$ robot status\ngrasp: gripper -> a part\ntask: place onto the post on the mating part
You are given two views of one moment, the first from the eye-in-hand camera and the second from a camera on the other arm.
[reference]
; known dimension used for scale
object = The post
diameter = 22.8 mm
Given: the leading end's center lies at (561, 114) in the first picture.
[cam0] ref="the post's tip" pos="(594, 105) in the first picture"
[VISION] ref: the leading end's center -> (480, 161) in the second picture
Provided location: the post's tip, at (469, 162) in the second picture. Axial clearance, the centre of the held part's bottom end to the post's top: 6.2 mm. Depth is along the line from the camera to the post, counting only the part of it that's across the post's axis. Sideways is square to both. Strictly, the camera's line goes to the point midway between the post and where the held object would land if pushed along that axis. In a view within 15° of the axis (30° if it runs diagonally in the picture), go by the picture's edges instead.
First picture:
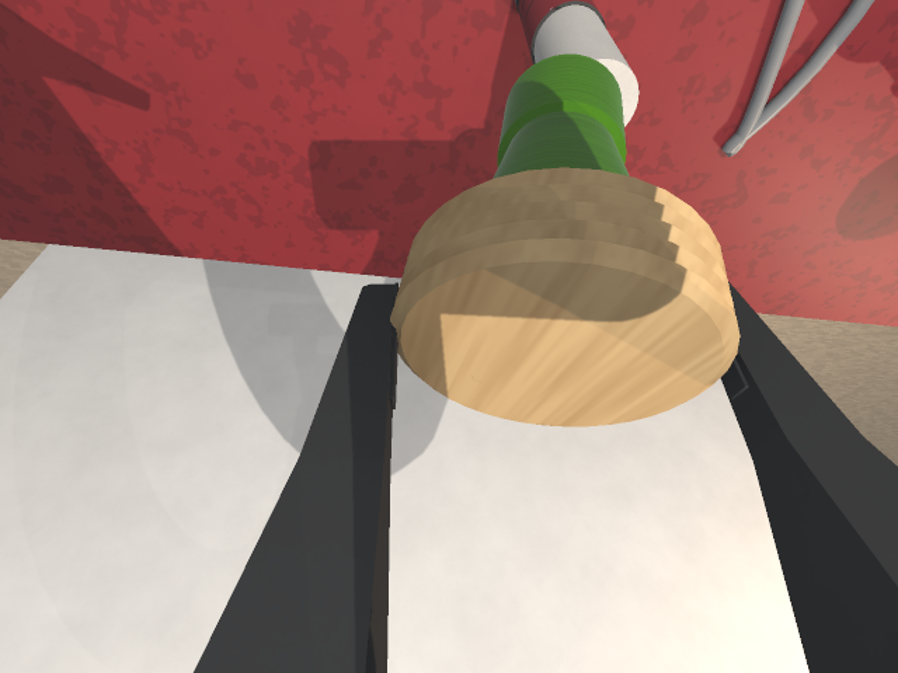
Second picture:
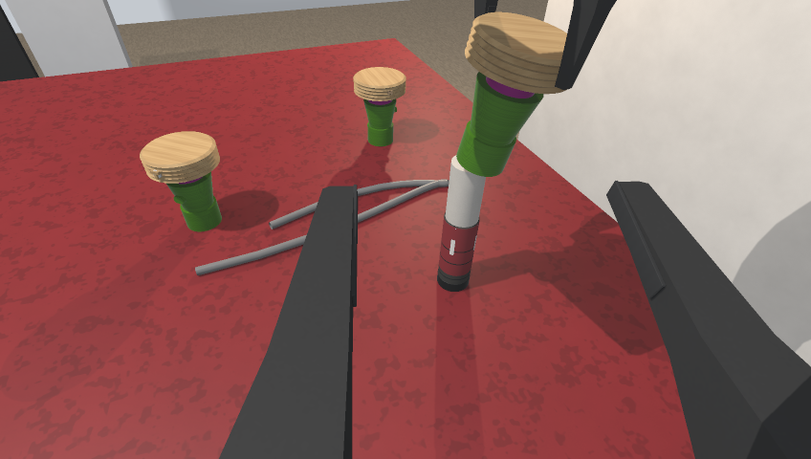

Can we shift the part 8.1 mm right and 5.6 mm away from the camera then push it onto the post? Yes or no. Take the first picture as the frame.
No. Tilt the part's rear end 10.8° right, pivoting on its leading end. Then make that move, and guide it straight on.
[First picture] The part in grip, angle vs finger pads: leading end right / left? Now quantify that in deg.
11.3° right
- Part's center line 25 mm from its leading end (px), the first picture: (558, 175)
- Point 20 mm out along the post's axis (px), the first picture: (610, 143)
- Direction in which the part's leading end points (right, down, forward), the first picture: [0.15, -0.83, 0.54]
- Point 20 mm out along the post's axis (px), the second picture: (473, 133)
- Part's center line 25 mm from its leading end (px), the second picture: (494, 125)
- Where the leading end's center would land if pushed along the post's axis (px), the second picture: (478, 170)
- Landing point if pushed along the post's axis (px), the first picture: (558, 103)
